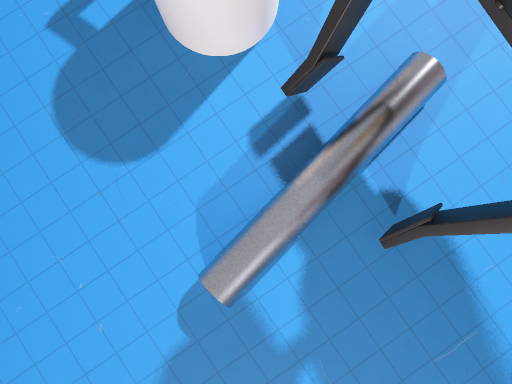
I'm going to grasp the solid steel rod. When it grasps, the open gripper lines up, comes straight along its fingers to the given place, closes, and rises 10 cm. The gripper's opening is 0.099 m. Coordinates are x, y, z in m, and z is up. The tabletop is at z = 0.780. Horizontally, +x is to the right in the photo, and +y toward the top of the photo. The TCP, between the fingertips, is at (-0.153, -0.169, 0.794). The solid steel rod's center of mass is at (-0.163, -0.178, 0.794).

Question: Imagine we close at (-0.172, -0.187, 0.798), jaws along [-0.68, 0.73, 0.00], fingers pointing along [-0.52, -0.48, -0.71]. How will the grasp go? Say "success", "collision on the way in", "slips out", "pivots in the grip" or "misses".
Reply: success
